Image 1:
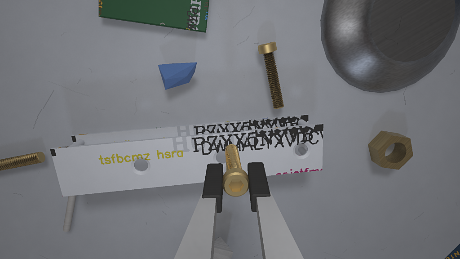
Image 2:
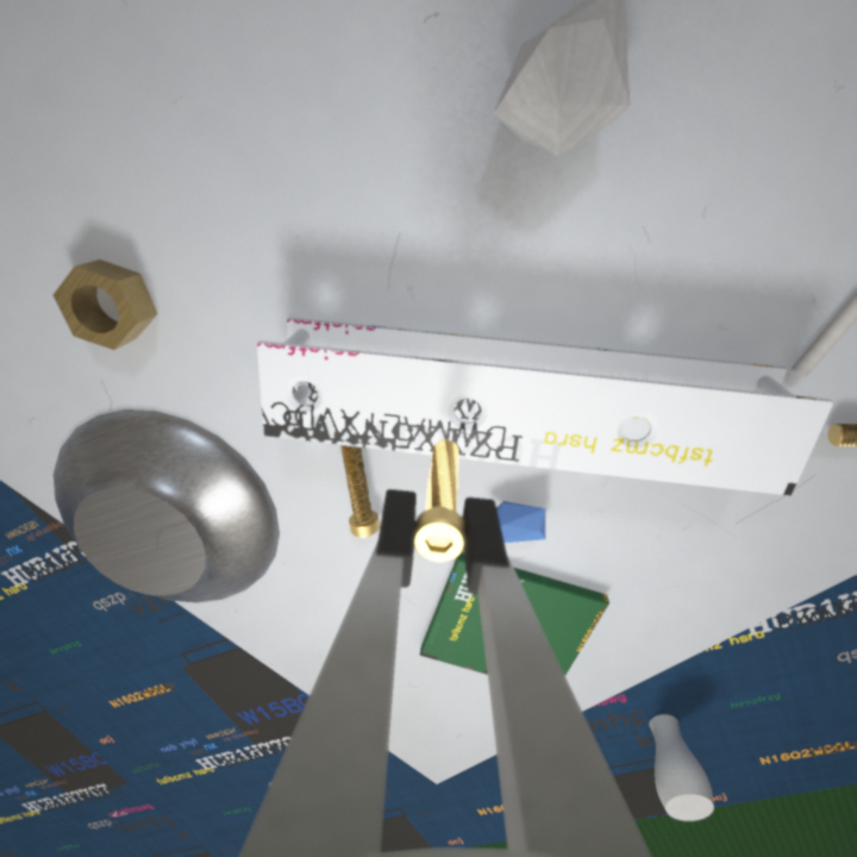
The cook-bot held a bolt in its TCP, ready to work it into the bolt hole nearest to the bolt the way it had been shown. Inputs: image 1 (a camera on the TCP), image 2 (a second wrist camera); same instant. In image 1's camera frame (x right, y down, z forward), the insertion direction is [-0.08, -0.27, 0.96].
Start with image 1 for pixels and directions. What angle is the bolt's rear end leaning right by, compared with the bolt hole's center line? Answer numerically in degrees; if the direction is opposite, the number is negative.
-2
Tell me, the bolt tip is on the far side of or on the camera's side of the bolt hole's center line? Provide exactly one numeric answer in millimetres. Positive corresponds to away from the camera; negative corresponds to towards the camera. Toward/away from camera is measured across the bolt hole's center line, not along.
-8.2
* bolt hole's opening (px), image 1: [222, 158]
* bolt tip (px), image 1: [231, 149]
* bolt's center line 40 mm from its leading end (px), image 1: [235, 180]
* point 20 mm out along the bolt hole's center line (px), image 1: [224, 170]
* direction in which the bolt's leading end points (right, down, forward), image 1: [-0.04, -0.29, 0.96]
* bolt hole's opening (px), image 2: [467, 412]
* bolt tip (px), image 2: [445, 450]
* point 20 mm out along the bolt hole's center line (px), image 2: [465, 442]
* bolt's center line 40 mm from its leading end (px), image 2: [440, 529]
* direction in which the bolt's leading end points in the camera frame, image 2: [0.06, -0.44, 0.90]
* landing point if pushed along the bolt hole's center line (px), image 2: [447, 435]
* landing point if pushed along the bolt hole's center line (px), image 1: [230, 144]
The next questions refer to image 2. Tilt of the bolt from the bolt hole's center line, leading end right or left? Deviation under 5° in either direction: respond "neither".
neither
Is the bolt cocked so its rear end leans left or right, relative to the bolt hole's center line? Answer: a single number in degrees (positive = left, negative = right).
-2
